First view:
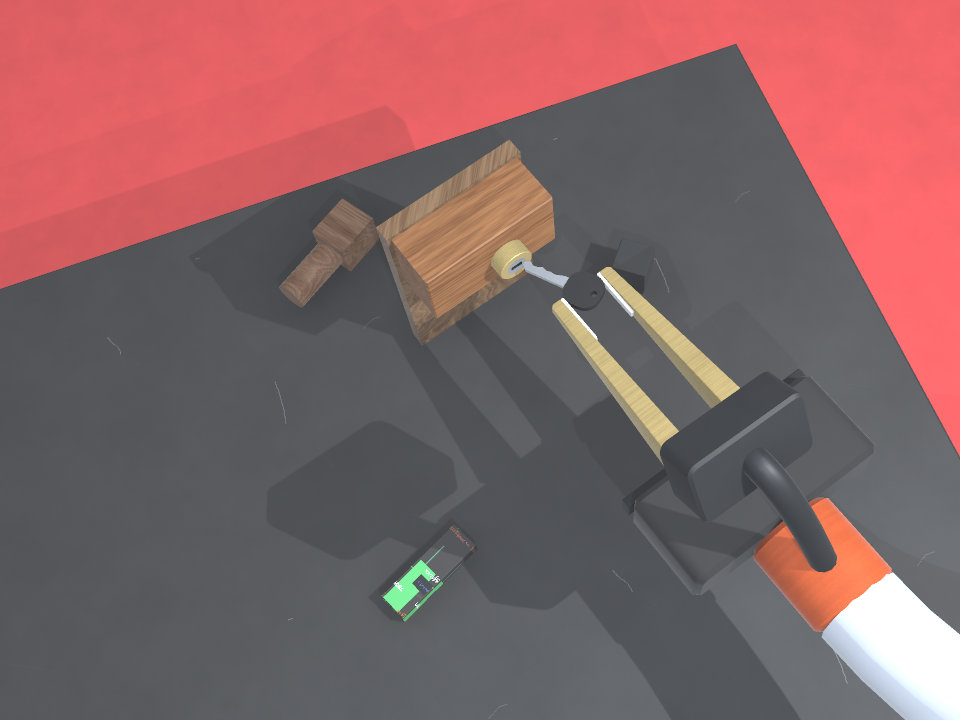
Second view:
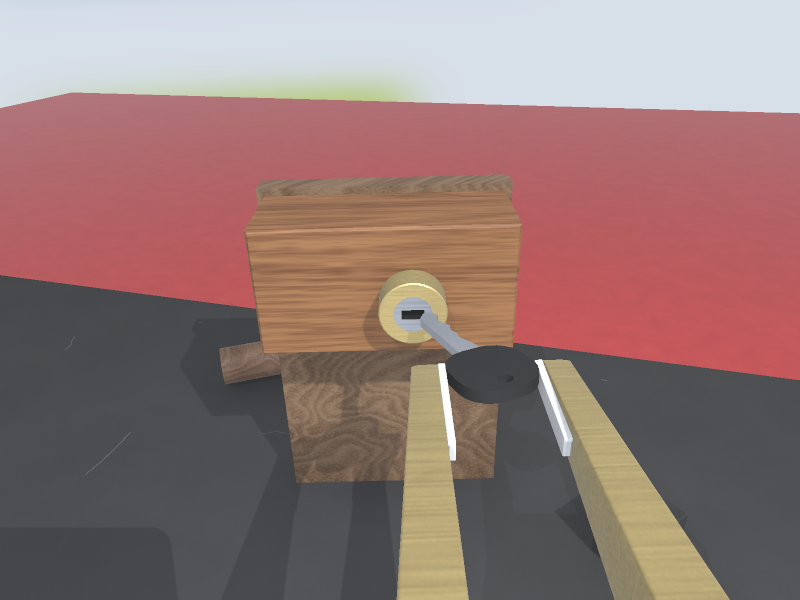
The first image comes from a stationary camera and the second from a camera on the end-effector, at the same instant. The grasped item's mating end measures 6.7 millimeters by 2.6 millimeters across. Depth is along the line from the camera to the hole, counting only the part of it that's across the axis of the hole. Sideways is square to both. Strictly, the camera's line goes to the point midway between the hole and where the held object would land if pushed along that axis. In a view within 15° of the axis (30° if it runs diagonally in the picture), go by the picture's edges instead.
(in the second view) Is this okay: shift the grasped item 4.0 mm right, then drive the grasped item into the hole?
No. That move goes the wrong way. Tilt the grasped item's rear end 23.0° left and 4.1° to the far side, pivoting on its tip. Move the grasped item 4.0 mm left. Then slide it straight in.
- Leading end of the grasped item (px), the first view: x=523, y=264
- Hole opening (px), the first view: x=516, y=265
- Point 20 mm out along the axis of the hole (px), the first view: x=537, y=290
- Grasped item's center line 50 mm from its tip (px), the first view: x=599, y=297
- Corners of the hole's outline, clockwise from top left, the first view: x=511, y=268, x=521, y=260, x=522, y=263, x=511, y=270
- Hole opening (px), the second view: x=413, y=314
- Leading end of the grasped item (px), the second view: x=425, y=316
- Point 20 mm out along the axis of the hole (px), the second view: x=415, y=348
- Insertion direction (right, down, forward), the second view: [-0.01, -0.47, 0.88]
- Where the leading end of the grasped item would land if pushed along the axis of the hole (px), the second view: x=425, y=314
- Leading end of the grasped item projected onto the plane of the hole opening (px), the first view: x=522, y=262
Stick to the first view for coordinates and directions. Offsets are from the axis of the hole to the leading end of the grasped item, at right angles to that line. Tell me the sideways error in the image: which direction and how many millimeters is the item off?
Right, 3.9 mm
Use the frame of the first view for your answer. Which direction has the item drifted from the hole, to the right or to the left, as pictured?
It has drifted to the right.
